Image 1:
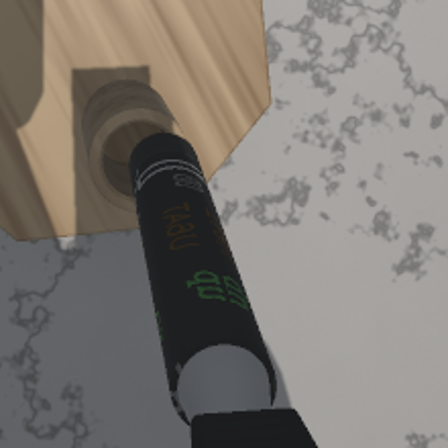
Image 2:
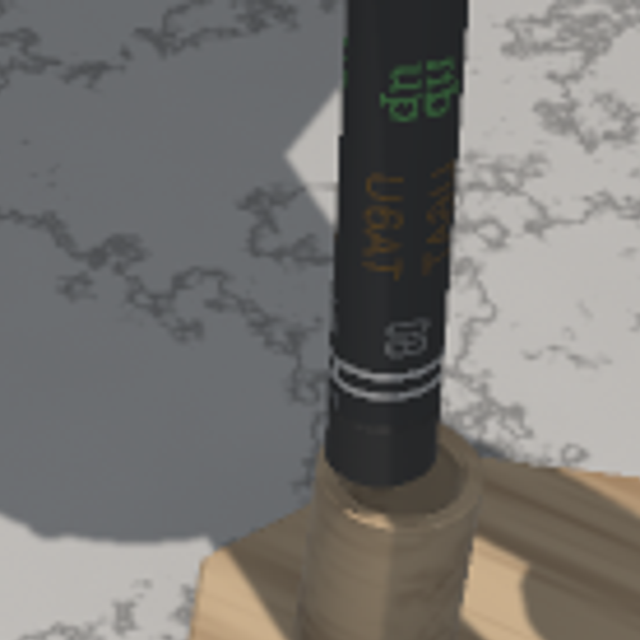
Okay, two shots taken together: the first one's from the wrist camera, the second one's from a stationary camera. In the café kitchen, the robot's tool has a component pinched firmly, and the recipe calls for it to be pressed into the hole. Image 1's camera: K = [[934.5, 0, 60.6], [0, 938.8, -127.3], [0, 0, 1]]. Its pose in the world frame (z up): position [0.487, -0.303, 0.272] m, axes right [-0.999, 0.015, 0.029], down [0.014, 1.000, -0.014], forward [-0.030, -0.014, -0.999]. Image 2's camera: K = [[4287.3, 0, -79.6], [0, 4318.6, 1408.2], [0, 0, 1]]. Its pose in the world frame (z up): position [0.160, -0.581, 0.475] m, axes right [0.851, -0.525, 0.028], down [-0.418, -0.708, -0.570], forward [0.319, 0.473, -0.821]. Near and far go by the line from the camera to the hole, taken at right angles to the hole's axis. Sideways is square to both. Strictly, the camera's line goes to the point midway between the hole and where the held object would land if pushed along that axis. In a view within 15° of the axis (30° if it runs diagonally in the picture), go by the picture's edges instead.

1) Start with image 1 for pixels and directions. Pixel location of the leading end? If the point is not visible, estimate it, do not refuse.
(162, 163)
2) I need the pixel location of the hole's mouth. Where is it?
(140, 161)
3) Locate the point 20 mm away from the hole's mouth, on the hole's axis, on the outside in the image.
(151, 189)
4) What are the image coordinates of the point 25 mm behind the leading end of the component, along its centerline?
(177, 219)
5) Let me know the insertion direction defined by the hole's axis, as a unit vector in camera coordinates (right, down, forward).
[-0.03, 0.01, 1.00]
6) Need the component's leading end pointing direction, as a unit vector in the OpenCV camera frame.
[-0.01, -0.13, 0.99]
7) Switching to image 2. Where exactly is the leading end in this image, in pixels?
(380, 458)
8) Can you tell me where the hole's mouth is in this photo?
(401, 469)
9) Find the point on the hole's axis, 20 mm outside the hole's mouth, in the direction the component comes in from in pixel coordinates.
(418, 358)
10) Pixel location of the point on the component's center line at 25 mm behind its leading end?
(389, 302)
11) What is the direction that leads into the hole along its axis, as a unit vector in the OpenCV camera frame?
[-0.03, 0.57, 0.82]
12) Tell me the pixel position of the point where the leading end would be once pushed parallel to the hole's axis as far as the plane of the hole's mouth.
(376, 483)
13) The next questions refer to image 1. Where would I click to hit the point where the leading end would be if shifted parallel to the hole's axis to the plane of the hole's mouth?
(160, 158)
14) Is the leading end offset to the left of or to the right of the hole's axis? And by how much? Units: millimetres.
4.4 mm right
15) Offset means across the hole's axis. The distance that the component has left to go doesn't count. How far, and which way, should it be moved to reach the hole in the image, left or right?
4.4 mm left
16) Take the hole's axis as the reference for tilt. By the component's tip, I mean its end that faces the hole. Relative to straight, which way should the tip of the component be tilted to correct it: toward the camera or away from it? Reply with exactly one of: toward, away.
away
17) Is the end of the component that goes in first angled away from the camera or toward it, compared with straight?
toward
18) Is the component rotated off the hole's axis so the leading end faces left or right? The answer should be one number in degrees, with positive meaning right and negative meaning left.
4
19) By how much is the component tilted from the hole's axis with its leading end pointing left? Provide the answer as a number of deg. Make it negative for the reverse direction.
-4
